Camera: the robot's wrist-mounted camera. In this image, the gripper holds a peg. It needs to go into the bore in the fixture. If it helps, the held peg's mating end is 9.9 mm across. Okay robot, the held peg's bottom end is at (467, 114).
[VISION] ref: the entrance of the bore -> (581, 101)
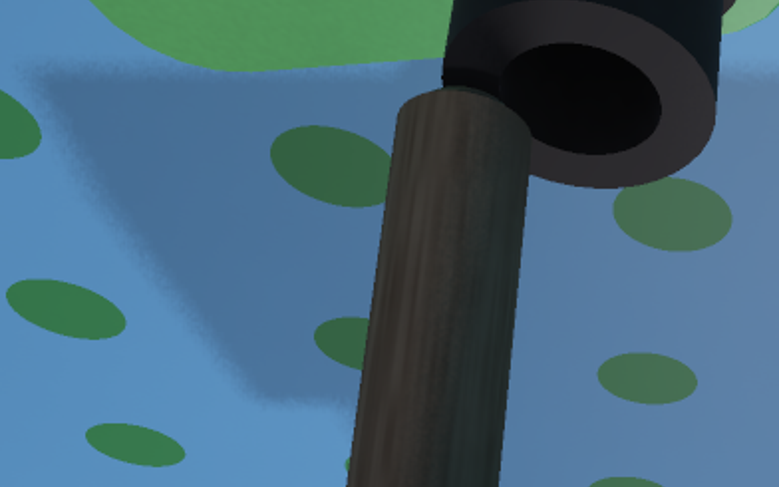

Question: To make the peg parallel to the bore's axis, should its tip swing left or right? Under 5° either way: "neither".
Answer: neither
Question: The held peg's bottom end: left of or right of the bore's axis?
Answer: Left
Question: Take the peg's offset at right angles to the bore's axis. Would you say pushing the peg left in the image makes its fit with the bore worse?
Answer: Yes
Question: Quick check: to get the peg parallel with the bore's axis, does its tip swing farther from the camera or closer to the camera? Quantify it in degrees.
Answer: 4° farther
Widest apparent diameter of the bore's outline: 165 px
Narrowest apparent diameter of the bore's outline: 108 px
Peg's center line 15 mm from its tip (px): (447, 288)
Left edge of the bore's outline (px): (499, 84)
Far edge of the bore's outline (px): (571, 152)
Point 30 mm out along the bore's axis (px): (540, 448)
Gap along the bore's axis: 1.4 mm
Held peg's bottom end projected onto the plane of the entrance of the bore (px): (469, 99)
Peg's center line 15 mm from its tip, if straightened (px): (441, 279)
